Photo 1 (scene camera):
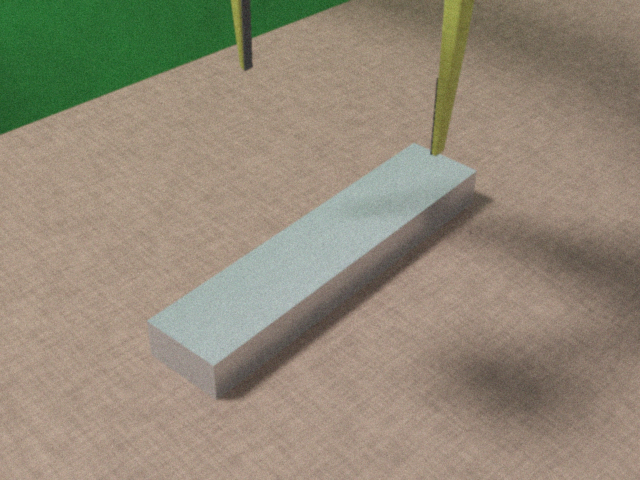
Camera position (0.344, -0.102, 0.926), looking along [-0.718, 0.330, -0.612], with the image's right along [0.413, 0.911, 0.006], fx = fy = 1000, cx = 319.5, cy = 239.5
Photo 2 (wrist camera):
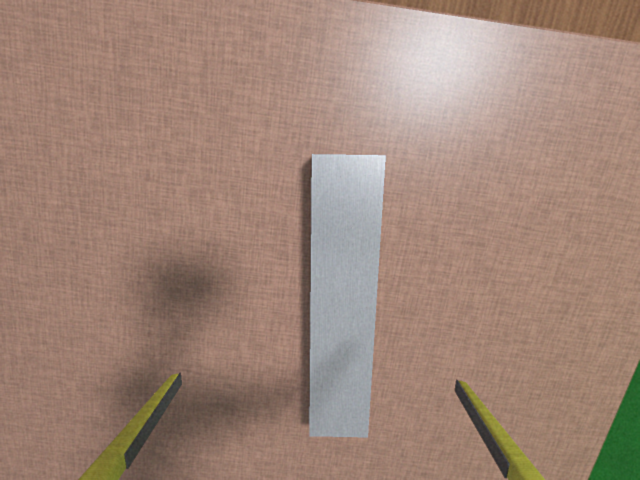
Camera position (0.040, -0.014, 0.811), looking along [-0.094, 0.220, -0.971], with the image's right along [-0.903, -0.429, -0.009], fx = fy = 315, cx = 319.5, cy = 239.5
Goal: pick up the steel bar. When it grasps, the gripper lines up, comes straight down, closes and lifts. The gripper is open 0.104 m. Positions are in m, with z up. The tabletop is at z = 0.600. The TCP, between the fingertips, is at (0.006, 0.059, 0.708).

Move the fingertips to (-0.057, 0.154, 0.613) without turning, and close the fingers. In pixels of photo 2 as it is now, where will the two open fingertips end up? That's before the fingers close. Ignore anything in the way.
(274, 424) and (411, 427)

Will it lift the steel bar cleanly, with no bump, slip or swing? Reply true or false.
false
